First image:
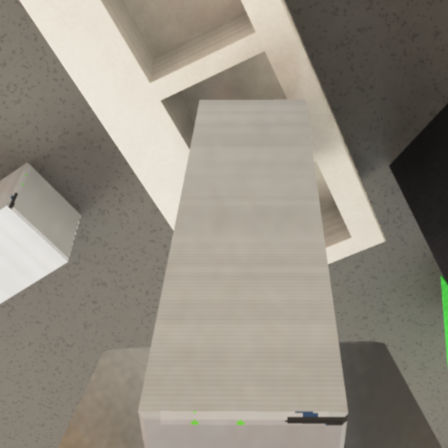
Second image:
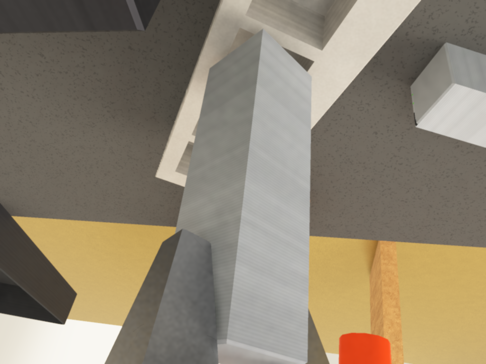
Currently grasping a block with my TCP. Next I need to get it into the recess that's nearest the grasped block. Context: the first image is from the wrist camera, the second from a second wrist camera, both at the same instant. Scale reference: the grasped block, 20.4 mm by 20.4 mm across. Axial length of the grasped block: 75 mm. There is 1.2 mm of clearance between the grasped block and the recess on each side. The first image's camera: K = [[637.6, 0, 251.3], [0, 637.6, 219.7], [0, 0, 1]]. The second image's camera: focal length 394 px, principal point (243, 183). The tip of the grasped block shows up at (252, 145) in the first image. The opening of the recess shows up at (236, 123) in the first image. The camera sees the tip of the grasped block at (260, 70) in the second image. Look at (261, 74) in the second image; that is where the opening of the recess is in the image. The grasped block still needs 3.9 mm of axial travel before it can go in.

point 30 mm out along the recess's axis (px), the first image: (245, 202)
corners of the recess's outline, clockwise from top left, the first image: (160, 100), (264, 50), (309, 145), (212, 188)
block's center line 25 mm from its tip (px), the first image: (251, 214)
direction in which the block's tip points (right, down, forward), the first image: [0.01, -0.57, 0.82]
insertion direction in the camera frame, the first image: [-0.06, -0.56, 0.83]
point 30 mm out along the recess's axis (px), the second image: (245, 151)
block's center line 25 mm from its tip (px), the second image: (252, 141)
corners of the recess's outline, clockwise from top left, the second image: (239, 27), (314, 61), (279, 112), (213, 85)
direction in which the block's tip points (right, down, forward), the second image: [0.10, -0.85, 0.52]
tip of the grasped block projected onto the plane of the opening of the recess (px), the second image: (262, 62)
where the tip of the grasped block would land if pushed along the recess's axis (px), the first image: (251, 136)
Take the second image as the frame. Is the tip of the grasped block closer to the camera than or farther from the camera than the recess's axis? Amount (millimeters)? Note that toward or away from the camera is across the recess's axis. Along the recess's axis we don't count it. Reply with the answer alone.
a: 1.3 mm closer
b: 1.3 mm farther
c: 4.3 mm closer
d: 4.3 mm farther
c
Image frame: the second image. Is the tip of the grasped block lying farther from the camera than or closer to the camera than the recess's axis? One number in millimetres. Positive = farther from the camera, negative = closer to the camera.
-4.3
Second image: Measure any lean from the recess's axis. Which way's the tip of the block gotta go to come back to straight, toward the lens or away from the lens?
Away
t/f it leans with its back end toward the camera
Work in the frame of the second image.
false
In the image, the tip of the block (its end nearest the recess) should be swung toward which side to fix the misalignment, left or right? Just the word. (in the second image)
right
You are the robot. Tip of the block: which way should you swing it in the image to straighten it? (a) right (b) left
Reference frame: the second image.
a
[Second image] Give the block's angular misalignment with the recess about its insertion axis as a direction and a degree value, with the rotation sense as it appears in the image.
clockwise 24 deg
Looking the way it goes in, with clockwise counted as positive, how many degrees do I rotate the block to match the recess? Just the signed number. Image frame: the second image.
-24
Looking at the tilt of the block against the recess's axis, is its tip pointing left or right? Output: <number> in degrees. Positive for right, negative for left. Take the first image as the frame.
+4
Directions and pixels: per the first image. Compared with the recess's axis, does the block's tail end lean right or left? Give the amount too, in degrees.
4 deg left
